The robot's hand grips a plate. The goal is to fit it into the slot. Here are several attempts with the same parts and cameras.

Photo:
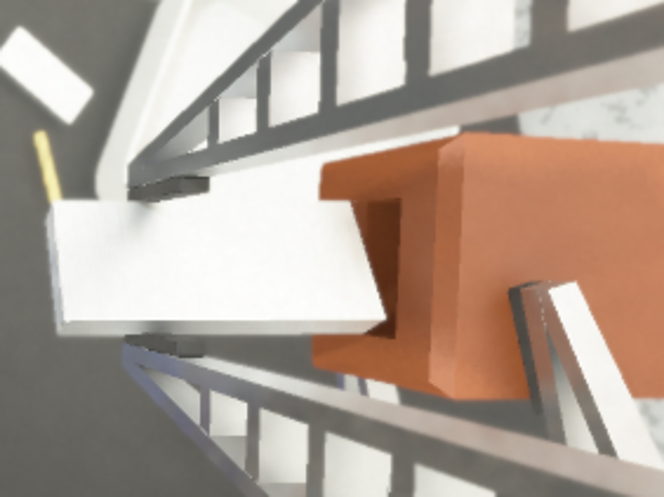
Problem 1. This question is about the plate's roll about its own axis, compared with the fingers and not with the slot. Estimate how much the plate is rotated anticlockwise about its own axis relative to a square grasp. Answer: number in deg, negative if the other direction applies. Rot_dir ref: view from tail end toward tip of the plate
+27

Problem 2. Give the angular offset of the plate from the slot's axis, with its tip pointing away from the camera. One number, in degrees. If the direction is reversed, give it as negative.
-5

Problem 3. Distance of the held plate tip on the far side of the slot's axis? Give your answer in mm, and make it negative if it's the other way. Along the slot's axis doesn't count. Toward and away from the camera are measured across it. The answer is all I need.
0

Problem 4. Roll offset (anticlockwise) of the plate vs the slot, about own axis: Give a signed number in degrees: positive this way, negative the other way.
+27

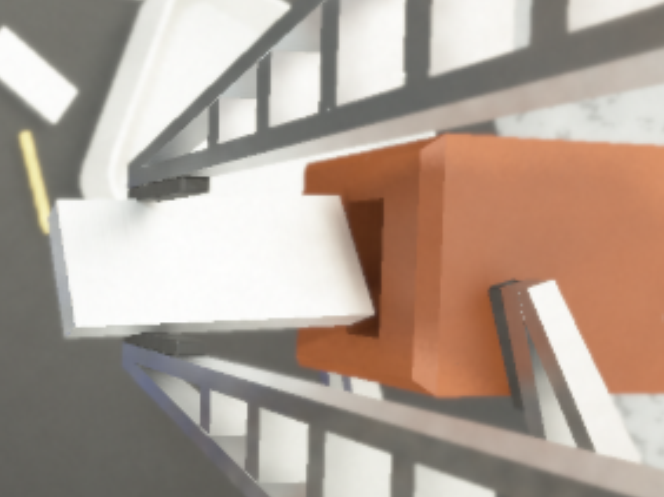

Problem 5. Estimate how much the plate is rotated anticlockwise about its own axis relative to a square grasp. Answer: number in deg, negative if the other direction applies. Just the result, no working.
+22

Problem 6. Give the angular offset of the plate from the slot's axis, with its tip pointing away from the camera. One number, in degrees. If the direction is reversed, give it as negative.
0

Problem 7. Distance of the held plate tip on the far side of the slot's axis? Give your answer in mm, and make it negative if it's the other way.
+2

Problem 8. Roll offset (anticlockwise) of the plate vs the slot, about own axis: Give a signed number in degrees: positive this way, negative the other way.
+22

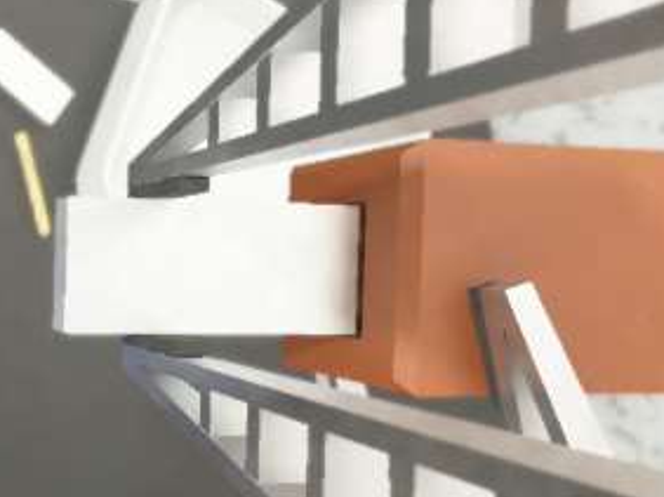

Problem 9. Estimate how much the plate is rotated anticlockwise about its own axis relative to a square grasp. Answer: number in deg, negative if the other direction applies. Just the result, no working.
0

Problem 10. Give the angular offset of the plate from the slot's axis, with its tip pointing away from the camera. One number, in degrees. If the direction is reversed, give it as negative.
0

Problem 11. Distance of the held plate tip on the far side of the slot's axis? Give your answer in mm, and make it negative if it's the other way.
0

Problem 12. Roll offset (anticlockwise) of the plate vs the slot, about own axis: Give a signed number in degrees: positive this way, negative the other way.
0

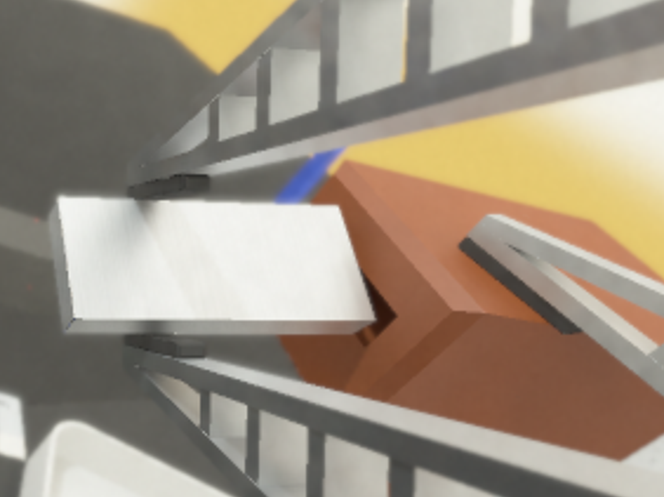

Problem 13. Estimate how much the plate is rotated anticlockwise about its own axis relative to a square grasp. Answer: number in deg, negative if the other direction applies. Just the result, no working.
+27

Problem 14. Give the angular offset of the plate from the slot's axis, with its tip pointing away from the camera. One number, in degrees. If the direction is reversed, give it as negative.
-6

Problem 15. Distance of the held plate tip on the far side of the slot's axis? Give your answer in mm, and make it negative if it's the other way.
-1

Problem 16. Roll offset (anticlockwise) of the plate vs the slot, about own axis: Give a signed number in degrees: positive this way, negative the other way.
-22

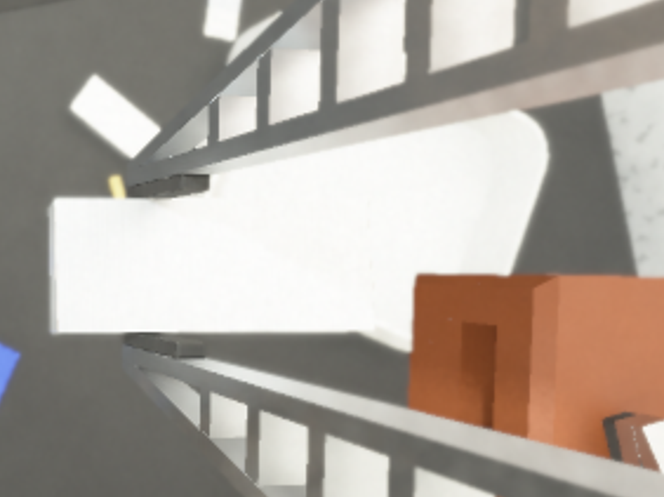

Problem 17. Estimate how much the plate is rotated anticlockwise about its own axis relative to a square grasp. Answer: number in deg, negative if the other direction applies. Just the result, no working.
+6

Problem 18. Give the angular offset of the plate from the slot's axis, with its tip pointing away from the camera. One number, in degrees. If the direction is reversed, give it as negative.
-3

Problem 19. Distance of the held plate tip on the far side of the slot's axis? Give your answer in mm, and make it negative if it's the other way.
-10

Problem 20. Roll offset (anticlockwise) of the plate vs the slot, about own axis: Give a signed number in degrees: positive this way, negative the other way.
+6

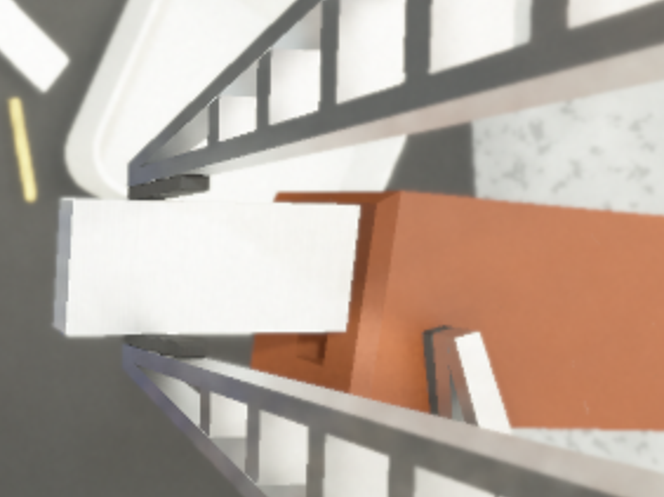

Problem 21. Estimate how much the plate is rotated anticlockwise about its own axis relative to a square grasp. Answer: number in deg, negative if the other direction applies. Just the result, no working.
-7

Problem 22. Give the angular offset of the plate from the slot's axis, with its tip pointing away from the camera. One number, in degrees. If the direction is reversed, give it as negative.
0

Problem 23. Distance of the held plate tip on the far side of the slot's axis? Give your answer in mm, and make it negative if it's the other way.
-7

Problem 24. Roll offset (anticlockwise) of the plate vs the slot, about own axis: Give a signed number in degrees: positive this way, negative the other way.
-1

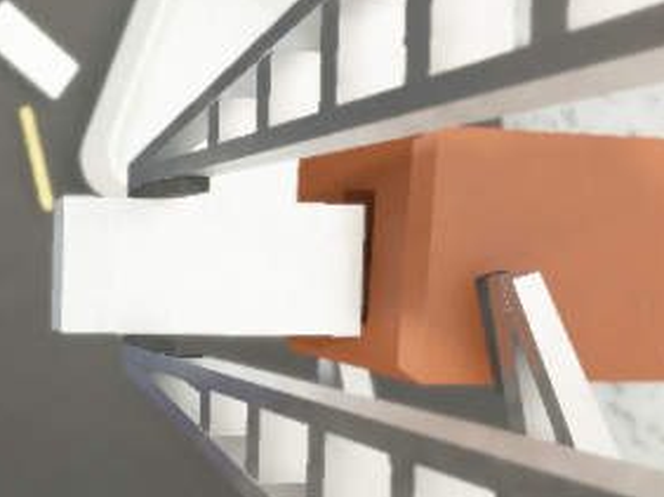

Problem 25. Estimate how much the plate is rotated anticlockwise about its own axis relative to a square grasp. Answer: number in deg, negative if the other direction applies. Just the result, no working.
0

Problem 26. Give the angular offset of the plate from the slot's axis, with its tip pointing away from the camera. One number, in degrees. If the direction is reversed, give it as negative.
-3

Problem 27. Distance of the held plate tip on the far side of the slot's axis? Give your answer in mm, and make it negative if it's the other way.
-1

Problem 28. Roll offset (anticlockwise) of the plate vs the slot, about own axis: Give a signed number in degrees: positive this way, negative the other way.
+2

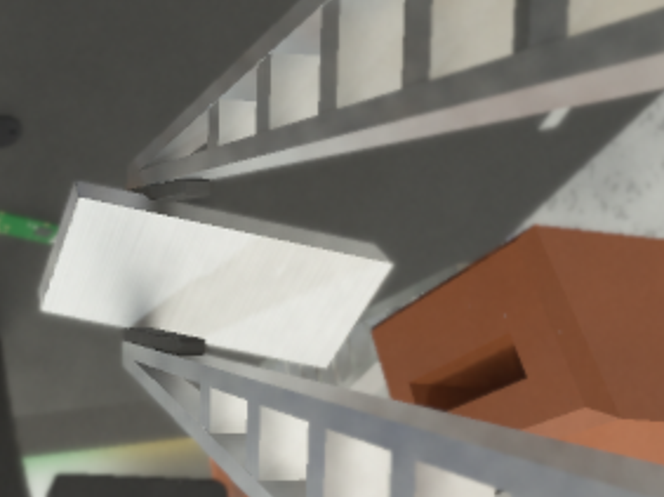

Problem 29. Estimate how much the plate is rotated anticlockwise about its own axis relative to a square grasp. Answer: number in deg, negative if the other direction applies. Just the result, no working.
-31

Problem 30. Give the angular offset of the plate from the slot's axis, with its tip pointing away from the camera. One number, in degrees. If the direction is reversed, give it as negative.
-3

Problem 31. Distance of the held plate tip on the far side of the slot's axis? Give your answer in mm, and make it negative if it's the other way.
-2

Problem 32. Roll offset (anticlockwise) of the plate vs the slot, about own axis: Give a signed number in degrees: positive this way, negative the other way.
+28
